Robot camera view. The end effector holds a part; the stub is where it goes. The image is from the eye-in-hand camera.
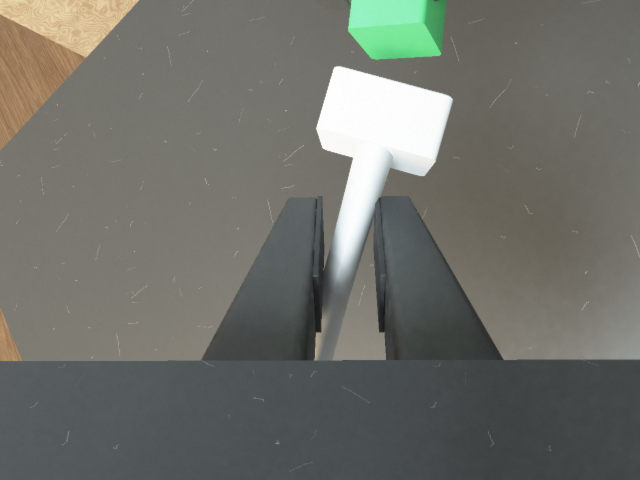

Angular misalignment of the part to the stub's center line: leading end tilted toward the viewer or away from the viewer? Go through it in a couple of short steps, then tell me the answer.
If it were straight, the part would be seen about 71° from end-on
It's seen about 75° from end-on
Its rear end leans 75 - 71 = 4° away from the viewer, so its leading end points toward the viewer
Answer: toward

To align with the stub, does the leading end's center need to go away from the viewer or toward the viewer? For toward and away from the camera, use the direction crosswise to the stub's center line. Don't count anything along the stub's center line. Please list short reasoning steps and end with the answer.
Leading end at (390, 96), stub at (395, 42)
Gap along the axis ≈ 10.0 mm
Pushed straight on, it lands at (395, 57)
Its miss has a component of 15.2 px away from the viewer
Scale that way ≈ 1.72 px/mm
Offset = 15.2 / 1.72 = 8.8 mm
Answer: toward

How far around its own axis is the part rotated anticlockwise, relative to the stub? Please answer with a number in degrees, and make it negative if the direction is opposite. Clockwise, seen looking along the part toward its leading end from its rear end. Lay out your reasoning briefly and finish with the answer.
Across its leading end, its midline runs from (336, 82) to (446, 111)
Matched to the stub, that would run from (340, 88) to (445, 105)
So it's rolled about 21° clockwise
Answer: -21

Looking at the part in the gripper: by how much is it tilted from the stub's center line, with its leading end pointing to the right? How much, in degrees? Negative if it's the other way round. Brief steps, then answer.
Leading end at (390, 96)
50 mm back along its center line: (333, 294)
If it were straight, that would be at (368, 302)
The difference has a component of 35.8 px to the left
At about 4.21 px/mm, that's 35.8 / 4.21 = 8.5 mm
Its rear end leans asin(8.5 / 50) = 10° that way, so its leading end points to the right
Answer: +10

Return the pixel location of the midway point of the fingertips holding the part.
(348, 222)

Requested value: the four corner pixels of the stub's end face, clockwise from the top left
(346, 28), (423, 22), (442, 55), (372, 59)

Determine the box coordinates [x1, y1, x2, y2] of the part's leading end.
[334, 64, 454, 124]

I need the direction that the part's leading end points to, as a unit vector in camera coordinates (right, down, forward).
[0.28, -0.96, 0.02]
